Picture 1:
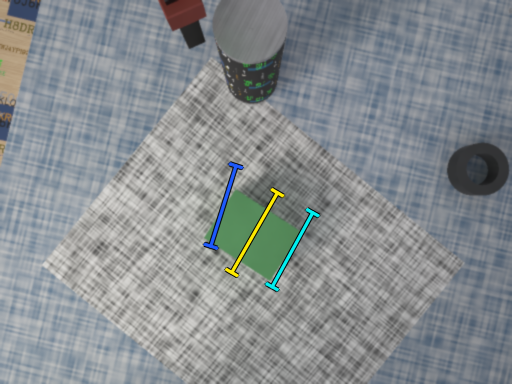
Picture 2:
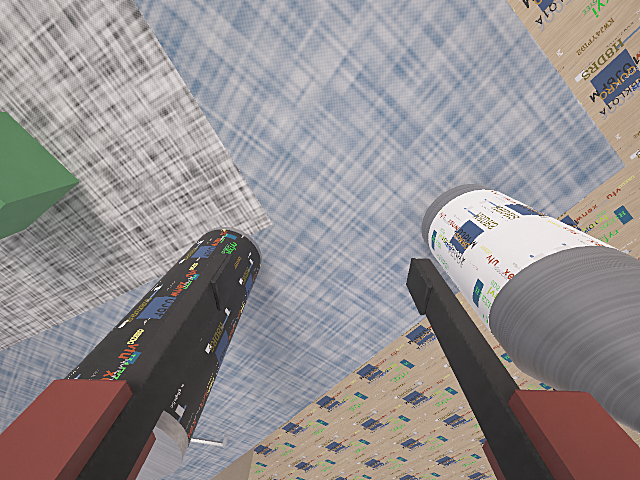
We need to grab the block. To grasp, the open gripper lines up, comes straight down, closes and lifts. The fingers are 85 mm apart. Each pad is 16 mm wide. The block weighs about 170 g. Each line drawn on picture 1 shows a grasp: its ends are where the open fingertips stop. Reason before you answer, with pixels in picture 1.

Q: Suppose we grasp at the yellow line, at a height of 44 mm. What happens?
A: Open fingertips: [231, 272] and [277, 192]
Way in: clear.
The fingers overlap it by 4 mm from their tips.
Width at the pads: 53 mm
Once gripped, the pads press on it head-on.
Weight: about 170 g
Center of mass: [252, 232], 1 mm horizontally from the middle of where it's gripped
The pads can hold that.
Answer: It's held firmly, and lifts cleanly.
